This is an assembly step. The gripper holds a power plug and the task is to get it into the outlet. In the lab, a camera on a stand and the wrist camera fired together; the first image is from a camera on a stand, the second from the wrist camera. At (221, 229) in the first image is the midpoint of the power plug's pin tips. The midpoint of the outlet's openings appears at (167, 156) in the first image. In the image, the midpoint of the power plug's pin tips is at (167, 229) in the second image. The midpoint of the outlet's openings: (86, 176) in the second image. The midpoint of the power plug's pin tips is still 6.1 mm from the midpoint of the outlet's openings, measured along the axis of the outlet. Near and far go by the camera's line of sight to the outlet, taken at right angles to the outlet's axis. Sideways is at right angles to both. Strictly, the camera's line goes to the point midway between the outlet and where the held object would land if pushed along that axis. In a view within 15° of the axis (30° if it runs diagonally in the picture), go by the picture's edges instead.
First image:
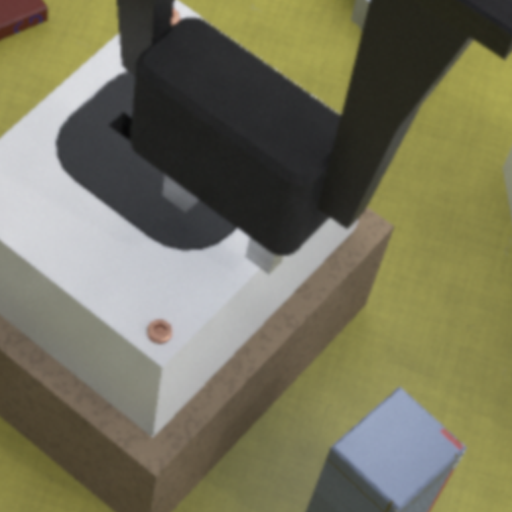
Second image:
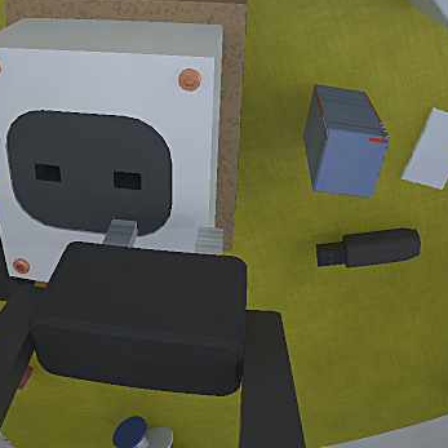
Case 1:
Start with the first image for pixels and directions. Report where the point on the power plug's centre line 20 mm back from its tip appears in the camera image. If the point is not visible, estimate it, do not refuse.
(231, 174)
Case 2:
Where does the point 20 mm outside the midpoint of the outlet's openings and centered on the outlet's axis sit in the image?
(173, 99)
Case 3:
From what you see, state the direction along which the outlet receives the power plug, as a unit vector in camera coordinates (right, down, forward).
[-0.03, 0.44, 0.90]
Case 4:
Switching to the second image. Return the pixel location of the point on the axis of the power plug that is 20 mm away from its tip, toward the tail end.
(154, 280)
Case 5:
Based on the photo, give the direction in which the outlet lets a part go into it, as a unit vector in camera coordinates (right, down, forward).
[0.07, -0.34, 0.94]
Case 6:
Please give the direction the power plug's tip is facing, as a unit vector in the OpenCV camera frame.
[0.07, -0.34, 0.94]
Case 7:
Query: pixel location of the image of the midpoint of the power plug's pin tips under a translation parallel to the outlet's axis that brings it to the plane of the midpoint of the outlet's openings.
(171, 216)
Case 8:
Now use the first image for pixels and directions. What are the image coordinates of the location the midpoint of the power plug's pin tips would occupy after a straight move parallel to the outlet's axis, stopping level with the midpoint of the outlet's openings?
(218, 245)
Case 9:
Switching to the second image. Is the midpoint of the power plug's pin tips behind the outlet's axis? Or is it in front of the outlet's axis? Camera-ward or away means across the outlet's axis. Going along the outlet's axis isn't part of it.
Behind
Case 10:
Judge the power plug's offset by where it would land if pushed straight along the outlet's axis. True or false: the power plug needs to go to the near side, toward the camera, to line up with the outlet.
True
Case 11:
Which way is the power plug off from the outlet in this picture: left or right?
right
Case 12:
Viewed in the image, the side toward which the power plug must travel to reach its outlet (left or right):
Left
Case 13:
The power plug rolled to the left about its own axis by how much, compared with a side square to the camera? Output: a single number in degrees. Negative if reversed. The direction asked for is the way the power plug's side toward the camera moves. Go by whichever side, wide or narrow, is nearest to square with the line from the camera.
+12
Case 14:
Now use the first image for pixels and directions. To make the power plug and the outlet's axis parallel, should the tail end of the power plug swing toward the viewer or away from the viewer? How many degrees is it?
0°
